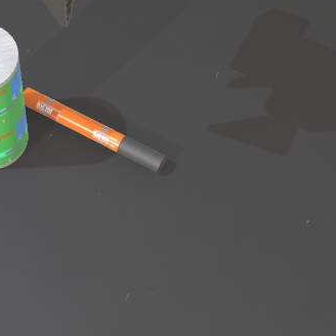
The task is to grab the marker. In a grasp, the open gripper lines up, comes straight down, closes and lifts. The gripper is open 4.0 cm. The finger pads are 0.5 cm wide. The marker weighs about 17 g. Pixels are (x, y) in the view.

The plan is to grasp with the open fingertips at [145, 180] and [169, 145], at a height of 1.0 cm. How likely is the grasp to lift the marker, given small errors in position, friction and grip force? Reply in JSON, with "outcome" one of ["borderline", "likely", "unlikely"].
{"outcome": "borderline"}
